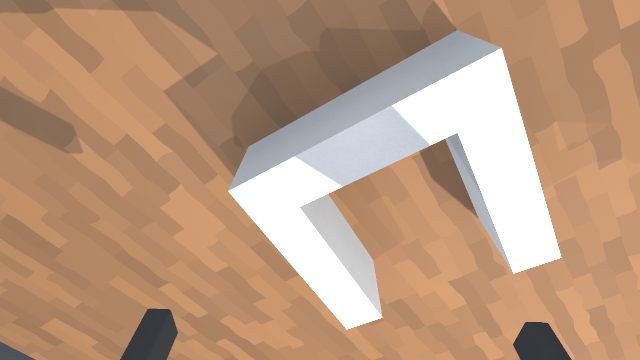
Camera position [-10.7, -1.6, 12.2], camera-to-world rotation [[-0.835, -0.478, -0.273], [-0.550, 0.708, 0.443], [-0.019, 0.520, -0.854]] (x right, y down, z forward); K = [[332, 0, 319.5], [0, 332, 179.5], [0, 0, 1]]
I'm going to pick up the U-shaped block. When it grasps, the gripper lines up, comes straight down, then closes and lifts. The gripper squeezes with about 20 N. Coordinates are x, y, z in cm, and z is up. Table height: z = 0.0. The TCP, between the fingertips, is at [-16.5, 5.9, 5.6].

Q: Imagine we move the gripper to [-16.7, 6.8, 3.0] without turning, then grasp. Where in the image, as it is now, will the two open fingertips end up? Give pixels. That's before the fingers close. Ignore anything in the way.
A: [199, 276] and [472, 286]

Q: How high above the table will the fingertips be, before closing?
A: 3.0 cm

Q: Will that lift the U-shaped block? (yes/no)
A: yes

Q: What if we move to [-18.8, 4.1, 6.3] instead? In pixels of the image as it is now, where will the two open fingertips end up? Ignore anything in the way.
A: [264, 336] and [632, 349]
